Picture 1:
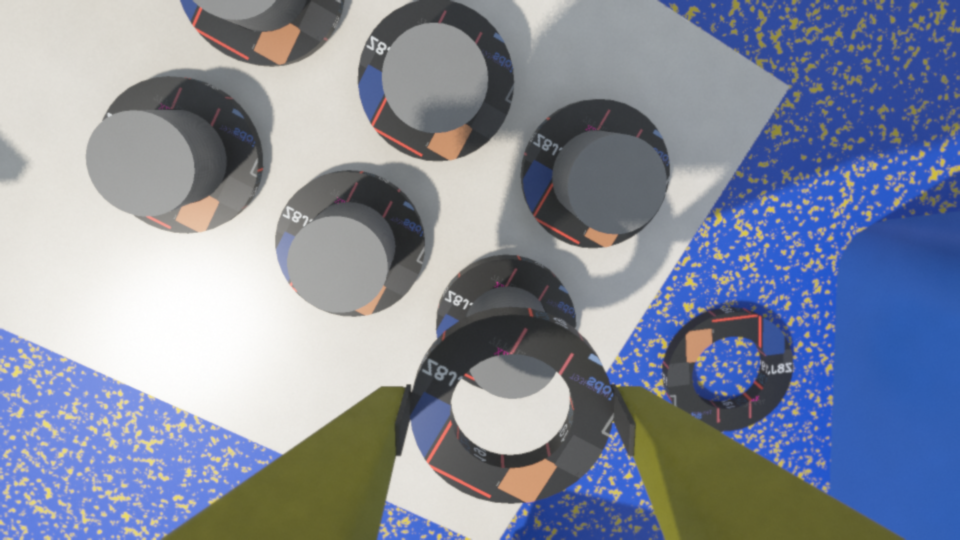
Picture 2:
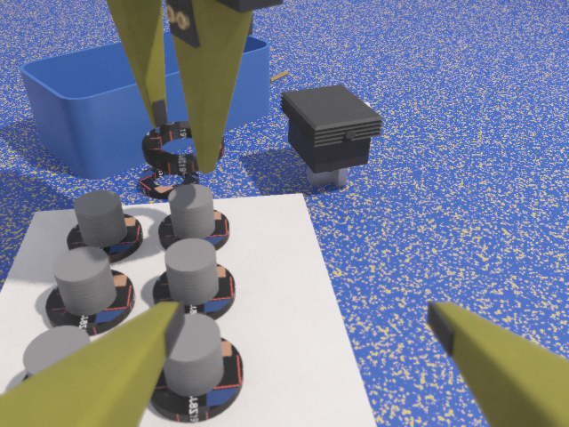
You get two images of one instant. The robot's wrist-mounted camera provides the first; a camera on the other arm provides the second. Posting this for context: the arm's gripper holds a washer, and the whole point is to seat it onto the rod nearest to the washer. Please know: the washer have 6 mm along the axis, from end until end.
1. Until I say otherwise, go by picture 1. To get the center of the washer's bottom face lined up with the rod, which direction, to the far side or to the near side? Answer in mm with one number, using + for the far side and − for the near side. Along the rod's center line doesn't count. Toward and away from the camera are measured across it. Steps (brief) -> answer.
Picture 1: leading end at (510, 400), rod at (514, 355)
Picture 2: leading end at (184, 150), rod at (190, 195)
Let g be the gap along the axis, d the offset away from picture 1's camera, and s the offset to the right in picture 1
s ≈ -3.2 mm
In picture 1 it looks 8.4 mm out along the axis: 0.39 g + 0.92 d + 0.02 s = 8.4
In picture 2 it looks 22.4 mm out along the axis: 0.83 g + 0.35 d + 0.43 s = 22.4
Solving: g = 30.2 mm, d = -3.6 mm
Answer: 3.6

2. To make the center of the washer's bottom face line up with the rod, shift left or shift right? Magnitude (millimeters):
3.2 mm right

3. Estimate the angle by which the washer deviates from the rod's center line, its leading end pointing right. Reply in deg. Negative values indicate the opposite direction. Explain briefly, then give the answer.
Leading end at (510, 400)
10 mm back along its center line: (512, 423)
If it were straight, that would be at (515, 424)
The difference has a component of 2.7 px left
At about 5.38 px/mm, that's 2.7 / 5.38 = 0.5 mm
Its back end leans asin(0.5 / 10) = 3° that way, so its leading end points right
Answer: 3

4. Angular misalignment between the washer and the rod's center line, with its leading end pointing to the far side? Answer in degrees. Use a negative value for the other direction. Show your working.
Leading end at (510, 400)
10 mm back along its center line: (512, 423)
If it were straight, that would be at (515, 424)
The difference has a component of 2.0 px to the near side
At about 4.87 px/mm, that's 2.0 / 4.87 = 0.4 mm
Its back end leans asin(0.4 / 10) = 2° that way, so its leading end points to the far side
Answer: 2
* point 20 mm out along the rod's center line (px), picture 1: (523, 390)
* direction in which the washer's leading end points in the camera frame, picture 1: [0.00, -0.22, 0.97]
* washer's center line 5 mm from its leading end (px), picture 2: (183, 141)
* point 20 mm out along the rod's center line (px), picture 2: (186, 163)
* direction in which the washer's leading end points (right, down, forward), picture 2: [-0.03, 0.77, 0.64]
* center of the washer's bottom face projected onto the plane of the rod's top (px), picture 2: (190, 200)
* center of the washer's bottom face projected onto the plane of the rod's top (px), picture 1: (498, 346)
